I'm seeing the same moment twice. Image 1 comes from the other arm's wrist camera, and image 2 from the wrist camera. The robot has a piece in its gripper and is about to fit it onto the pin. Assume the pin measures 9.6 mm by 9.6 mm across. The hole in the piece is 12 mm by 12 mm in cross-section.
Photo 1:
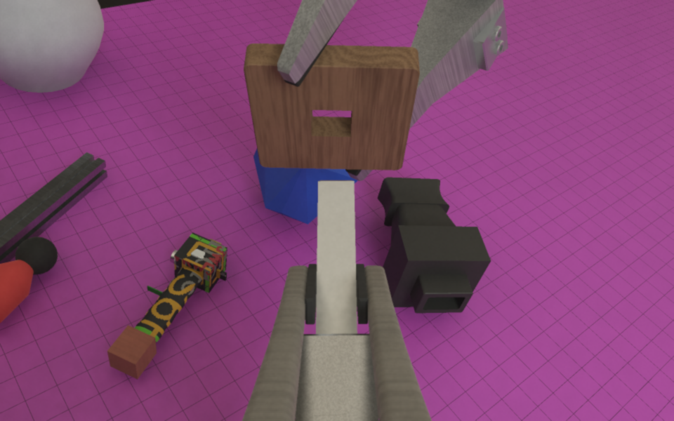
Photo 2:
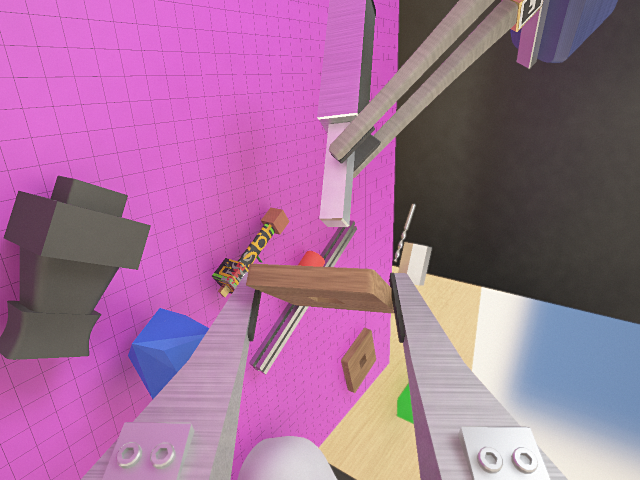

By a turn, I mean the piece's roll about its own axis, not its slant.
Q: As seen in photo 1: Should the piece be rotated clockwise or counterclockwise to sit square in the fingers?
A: counterclockwise
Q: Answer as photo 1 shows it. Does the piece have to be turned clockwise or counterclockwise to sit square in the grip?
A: counterclockwise
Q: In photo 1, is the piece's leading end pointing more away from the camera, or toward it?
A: toward
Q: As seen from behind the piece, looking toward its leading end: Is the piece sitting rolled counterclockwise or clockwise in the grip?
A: counterclockwise
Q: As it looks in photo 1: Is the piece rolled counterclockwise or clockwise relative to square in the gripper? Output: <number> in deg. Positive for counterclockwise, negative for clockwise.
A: -19
